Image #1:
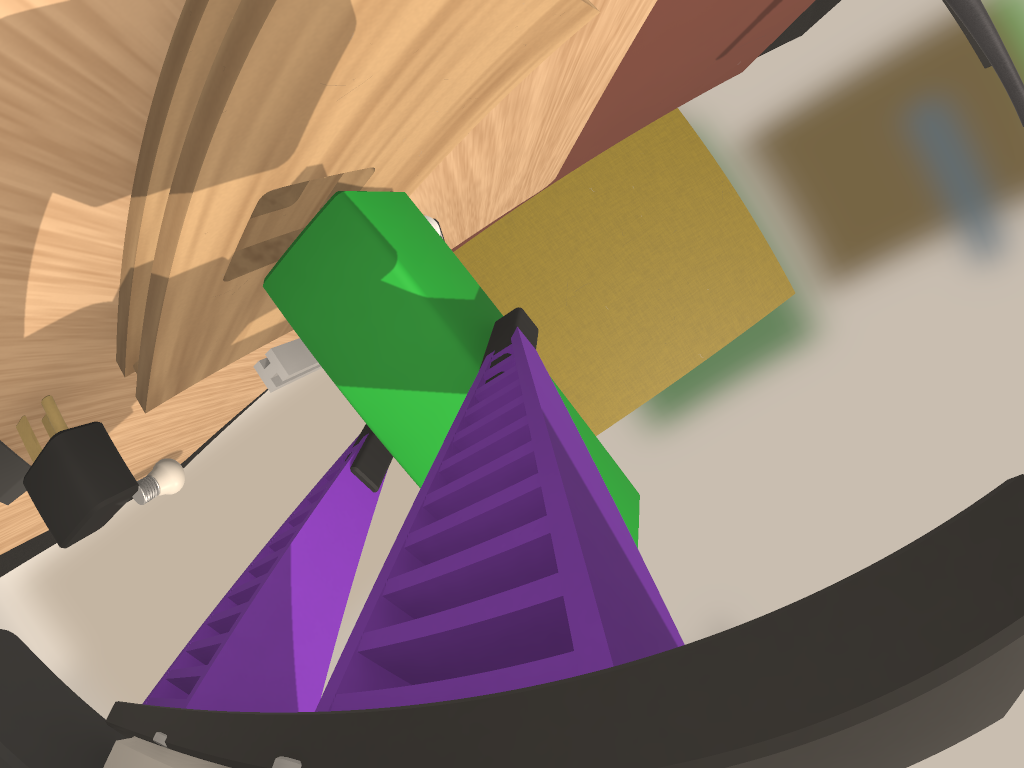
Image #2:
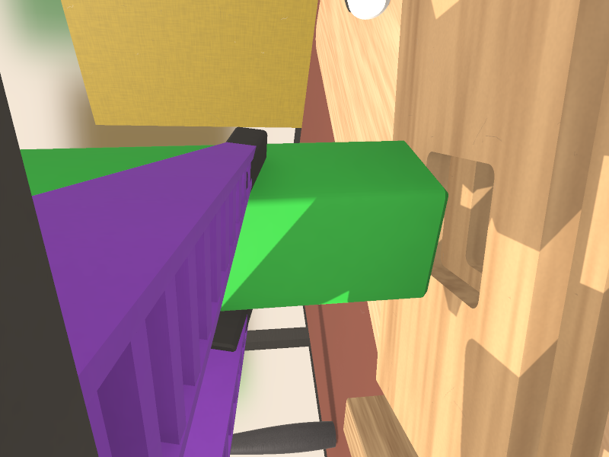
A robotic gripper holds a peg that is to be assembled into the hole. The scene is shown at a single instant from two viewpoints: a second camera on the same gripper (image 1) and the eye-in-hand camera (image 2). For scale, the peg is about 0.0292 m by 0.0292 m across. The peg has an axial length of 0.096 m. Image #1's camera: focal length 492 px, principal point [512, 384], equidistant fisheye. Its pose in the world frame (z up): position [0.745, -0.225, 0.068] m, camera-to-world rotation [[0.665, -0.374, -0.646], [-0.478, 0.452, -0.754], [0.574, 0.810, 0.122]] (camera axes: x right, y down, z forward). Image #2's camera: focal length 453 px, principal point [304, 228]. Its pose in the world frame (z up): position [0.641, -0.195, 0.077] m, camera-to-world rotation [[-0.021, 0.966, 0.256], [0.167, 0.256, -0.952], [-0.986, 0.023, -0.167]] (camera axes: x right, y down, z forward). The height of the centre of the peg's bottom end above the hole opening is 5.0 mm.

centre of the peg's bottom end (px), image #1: [333, 232]
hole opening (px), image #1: [296, 223]
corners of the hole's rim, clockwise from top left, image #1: [262, 192], [379, 165], [320, 245], [220, 284]
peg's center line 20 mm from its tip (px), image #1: [385, 300]
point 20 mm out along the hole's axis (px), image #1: [344, 296]
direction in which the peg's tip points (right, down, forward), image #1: [-0.61, -0.78, -0.13]
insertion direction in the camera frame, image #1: [-0.57, -0.81, -0.12]
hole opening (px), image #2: [449, 223]
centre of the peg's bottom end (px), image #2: [416, 216]
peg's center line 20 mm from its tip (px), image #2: [337, 219]
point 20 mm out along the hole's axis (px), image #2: [367, 225]
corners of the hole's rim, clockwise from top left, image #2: [427, 150], [496, 165], [477, 312], [417, 264]
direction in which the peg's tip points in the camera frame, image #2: [0.99, -0.05, 0.12]
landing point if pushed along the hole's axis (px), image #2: [435, 215]
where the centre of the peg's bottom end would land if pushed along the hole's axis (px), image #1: [322, 215]
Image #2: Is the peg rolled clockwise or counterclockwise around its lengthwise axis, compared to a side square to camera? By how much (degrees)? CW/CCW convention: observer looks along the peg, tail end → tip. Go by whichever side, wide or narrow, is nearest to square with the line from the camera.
31.8° clockwise
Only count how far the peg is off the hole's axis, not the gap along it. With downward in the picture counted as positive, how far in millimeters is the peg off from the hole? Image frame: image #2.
-1.9 mm
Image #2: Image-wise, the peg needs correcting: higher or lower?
Lower
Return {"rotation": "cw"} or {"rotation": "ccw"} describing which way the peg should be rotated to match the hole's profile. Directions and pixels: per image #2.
{"rotation": "ccw"}
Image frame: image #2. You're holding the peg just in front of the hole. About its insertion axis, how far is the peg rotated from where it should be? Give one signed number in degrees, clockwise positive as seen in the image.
+17.5°
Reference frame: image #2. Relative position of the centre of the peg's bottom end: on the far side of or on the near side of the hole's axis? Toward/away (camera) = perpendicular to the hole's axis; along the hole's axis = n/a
far side
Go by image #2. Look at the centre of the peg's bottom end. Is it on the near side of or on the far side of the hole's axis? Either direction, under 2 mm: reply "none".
far side
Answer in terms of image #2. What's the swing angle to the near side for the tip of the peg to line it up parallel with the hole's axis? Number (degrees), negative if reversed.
-2.5
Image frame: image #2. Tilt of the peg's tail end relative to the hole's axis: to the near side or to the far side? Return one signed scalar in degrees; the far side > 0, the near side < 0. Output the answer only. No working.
2.5
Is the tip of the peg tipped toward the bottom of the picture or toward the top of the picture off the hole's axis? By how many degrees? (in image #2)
1.4° up
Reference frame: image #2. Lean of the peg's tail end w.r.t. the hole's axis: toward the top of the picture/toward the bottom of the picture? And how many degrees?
1.4° down
